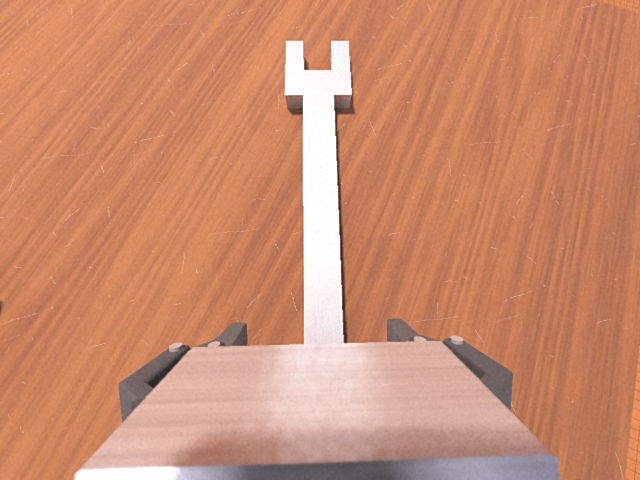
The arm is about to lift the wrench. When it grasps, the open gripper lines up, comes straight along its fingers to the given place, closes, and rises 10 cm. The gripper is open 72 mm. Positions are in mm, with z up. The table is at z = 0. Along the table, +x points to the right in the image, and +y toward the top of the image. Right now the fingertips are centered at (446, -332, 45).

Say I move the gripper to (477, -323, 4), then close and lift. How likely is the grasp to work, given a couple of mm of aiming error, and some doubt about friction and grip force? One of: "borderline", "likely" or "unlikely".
unlikely

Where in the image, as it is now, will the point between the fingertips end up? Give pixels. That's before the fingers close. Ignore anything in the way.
(362, 310)

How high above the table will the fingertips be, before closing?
4 mm
